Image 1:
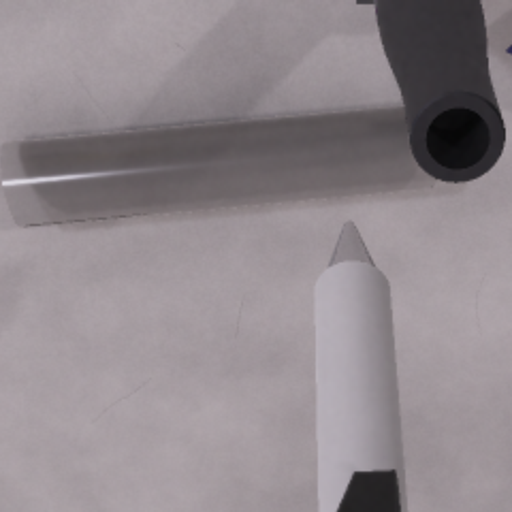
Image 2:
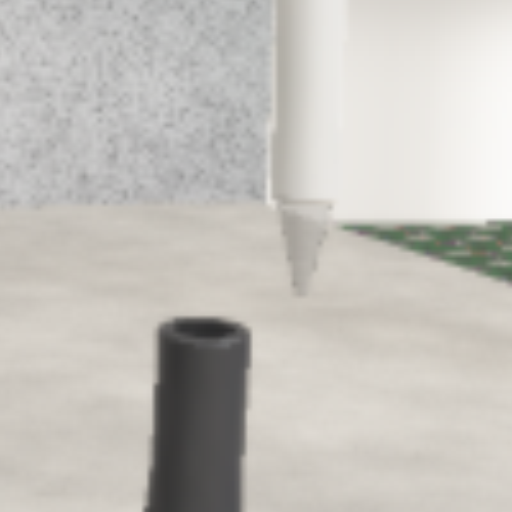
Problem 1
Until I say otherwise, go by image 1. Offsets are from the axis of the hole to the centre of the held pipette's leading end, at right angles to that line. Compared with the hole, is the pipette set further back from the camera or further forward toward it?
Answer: Further back
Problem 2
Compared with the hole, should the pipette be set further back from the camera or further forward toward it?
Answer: Further forward
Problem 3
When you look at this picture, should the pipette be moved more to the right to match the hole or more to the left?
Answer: right
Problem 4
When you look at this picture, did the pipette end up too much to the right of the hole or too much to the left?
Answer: left
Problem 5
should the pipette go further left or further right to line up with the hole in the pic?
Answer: further right
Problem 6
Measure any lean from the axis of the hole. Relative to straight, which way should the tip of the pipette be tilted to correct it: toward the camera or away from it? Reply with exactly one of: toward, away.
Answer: away
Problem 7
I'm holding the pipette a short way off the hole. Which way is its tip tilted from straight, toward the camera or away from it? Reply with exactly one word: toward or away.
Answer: toward
